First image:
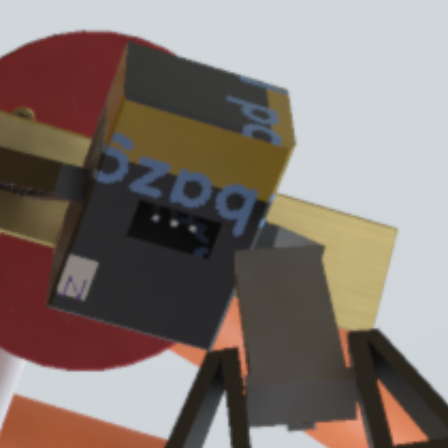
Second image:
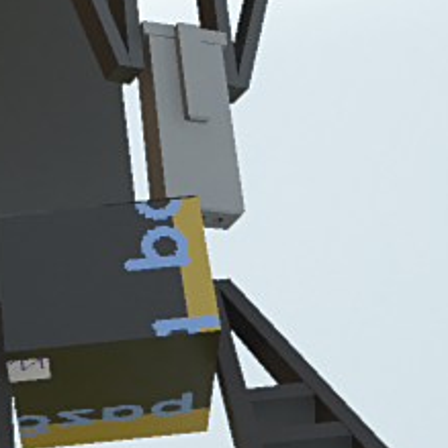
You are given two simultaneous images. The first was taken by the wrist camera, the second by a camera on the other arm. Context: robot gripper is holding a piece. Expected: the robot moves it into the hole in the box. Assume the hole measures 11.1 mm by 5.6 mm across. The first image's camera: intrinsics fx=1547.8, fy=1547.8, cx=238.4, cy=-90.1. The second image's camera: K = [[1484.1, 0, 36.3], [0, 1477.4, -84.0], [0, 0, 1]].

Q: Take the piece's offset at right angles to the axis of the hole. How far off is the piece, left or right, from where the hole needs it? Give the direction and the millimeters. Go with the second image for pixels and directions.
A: 12.3 mm right
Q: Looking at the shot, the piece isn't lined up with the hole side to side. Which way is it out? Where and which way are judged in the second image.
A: Right
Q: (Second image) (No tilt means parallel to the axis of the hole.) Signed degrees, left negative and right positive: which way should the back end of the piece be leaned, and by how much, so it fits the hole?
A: -2.5°
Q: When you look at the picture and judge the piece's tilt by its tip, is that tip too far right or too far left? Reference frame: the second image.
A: The tip is too far left.
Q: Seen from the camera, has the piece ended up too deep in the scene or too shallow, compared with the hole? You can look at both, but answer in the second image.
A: Too deep
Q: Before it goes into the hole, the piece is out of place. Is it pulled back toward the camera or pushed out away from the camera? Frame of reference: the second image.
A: Pushed out
